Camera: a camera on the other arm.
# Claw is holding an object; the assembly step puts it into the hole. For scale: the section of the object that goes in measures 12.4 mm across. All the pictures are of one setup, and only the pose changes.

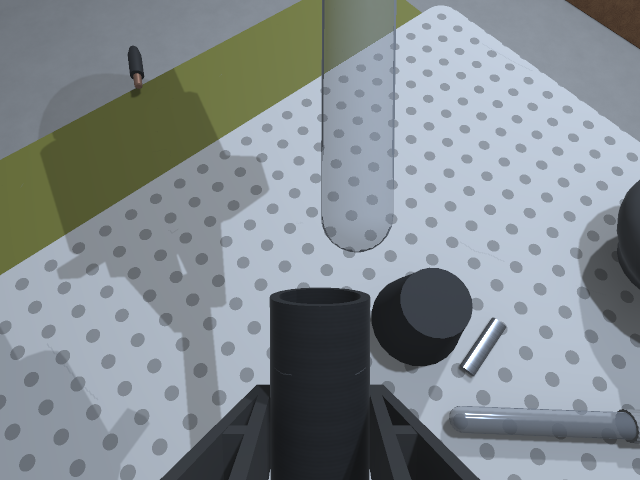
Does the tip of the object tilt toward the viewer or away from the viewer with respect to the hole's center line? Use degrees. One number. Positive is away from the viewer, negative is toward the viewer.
0
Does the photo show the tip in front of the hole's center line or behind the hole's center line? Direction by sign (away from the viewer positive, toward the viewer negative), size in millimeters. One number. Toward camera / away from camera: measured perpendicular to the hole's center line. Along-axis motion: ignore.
6.3
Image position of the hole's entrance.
x=320, y=295
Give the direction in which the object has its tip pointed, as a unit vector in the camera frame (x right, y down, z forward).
[-0.01, 1.00, 0.04]

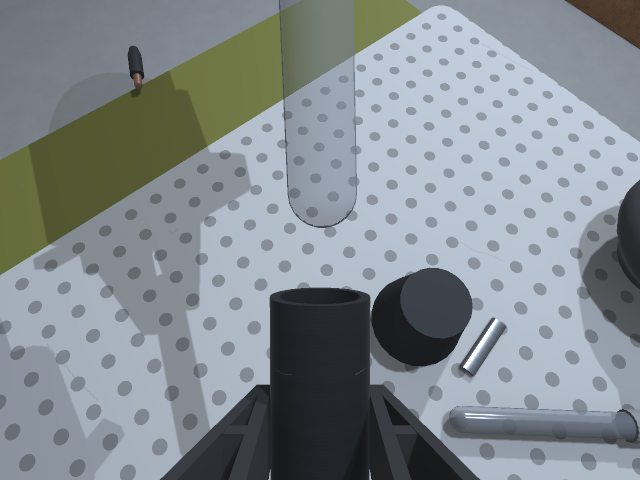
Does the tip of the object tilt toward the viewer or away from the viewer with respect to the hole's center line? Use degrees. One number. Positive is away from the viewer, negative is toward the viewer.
6
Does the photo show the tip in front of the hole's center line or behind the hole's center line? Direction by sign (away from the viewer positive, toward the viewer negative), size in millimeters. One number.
9.1
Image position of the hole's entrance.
x=320, y=295
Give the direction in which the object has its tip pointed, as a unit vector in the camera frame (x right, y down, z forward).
[0.03, 0.99, 0.14]

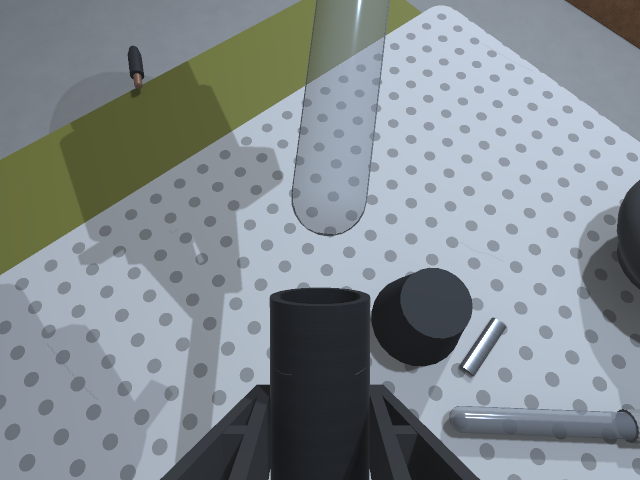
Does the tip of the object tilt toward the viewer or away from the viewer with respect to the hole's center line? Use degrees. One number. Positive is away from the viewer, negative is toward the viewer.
-7
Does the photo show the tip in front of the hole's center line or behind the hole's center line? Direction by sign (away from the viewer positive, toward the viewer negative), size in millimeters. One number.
1.7
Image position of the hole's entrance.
x=320, y=295
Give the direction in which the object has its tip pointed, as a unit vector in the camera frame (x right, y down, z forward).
[-0.12, 0.99, -0.09]

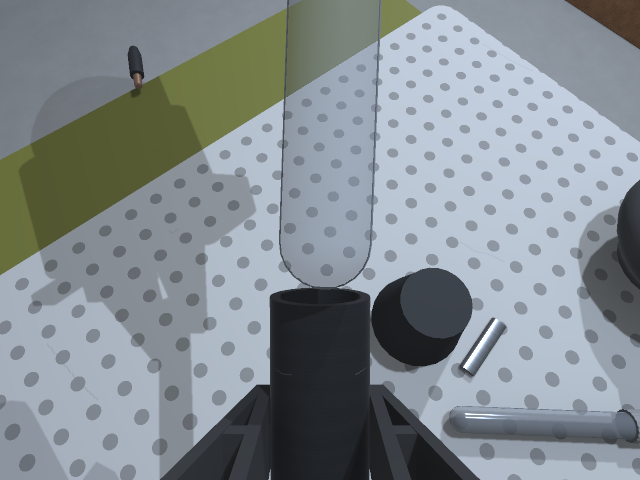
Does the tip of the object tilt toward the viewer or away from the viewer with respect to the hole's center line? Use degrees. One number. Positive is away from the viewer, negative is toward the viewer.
-1
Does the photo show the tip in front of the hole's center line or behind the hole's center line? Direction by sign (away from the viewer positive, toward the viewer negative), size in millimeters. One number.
-9.4
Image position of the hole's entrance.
x=320, y=295
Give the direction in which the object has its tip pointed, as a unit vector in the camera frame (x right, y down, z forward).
[-0.04, 1.00, 0.02]

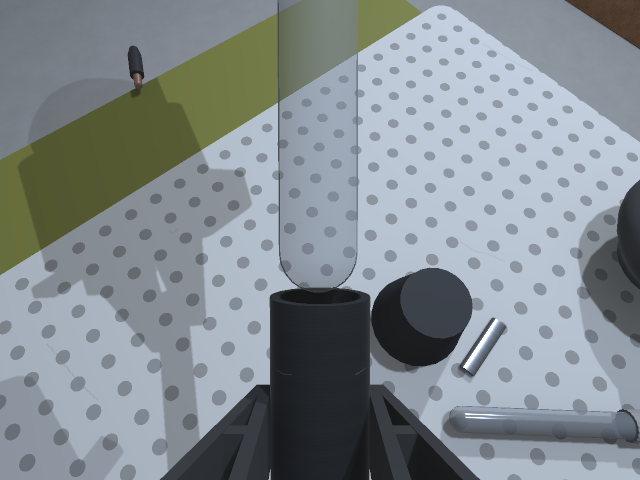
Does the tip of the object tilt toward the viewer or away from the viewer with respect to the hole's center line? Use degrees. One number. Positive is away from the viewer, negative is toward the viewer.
0
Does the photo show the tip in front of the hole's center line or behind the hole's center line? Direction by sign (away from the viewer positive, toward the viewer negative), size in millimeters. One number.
-0.1
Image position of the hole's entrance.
x=320, y=295
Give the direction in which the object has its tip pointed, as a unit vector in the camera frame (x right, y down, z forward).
[0.00, 1.00, 0.04]

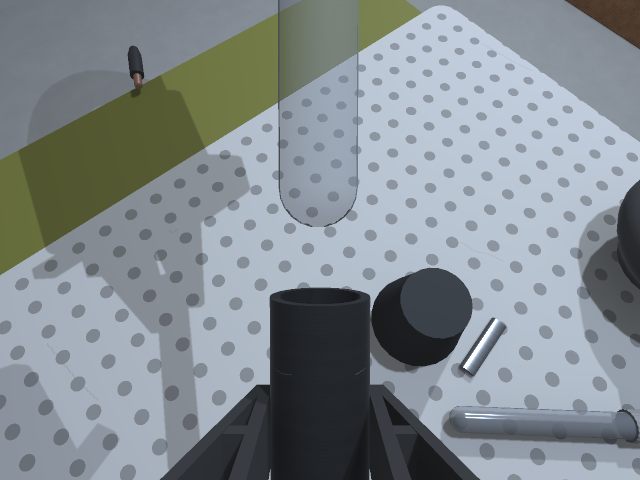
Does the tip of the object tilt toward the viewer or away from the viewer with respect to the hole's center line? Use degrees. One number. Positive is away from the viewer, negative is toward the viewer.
0
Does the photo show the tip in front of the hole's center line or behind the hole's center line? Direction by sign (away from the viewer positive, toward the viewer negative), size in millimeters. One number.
0.1
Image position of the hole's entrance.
x=320, y=295
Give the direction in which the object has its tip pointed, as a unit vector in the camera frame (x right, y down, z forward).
[0.00, 1.00, 0.04]

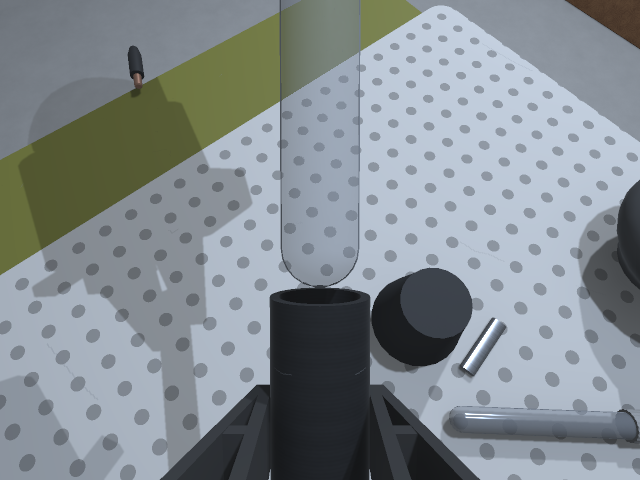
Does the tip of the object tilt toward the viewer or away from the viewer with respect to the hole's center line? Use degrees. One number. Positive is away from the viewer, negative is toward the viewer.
0
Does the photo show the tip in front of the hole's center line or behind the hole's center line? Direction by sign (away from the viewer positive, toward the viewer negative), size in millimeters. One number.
0.0
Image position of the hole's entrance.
x=320, y=295
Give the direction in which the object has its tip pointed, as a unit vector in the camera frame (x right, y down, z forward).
[0.00, 1.00, 0.04]

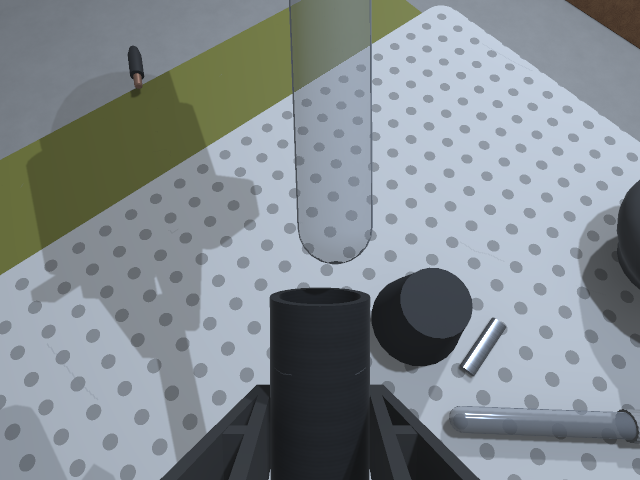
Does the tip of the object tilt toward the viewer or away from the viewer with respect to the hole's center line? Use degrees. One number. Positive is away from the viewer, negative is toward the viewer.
7
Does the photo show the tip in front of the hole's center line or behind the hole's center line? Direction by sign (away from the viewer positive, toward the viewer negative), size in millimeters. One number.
3.8
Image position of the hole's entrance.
x=320, y=295
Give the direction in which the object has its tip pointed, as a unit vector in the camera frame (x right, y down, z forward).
[0.03, 0.99, 0.16]
